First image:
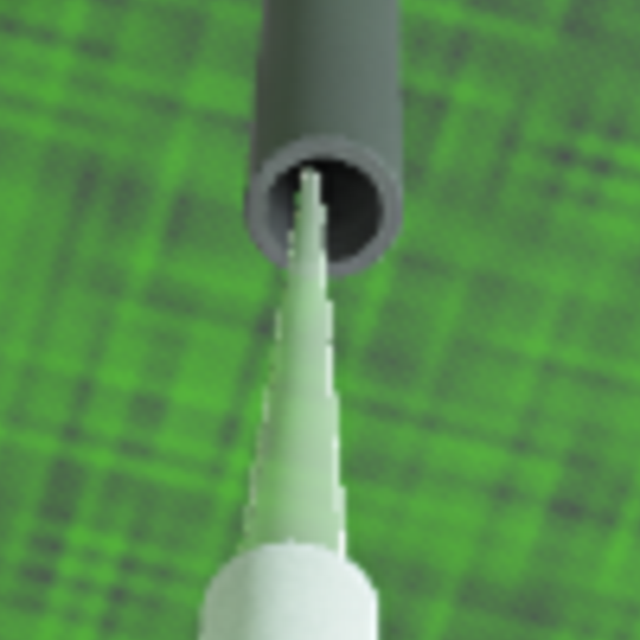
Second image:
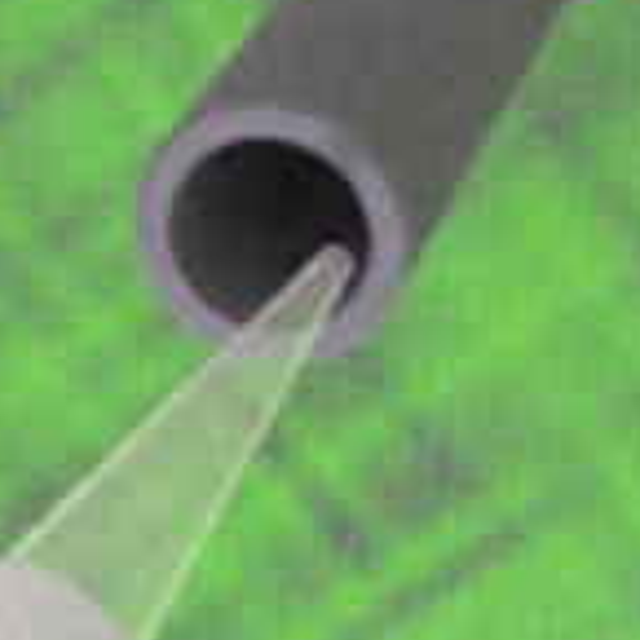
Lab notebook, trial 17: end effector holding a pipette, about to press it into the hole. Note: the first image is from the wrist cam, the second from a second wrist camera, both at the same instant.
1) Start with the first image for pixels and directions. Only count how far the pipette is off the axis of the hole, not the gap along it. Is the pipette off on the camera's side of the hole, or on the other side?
the camera's side
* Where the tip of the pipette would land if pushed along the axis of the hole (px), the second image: (338, 259)
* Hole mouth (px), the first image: (323, 210)
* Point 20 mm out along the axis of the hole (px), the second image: (173, 376)
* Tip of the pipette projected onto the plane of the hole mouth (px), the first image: (310, 175)
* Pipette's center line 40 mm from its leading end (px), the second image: (113, 553)
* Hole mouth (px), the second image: (269, 235)
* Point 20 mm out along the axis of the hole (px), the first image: (319, 337)
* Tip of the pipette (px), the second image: (337, 260)
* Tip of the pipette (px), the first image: (310, 176)
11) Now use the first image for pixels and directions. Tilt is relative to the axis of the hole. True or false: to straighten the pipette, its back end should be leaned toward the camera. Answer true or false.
true
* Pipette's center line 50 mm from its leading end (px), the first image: (292, 561)
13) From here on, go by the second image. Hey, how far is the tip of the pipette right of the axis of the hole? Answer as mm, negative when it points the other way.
+3.8
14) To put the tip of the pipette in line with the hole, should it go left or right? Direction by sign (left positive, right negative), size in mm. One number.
+3.8
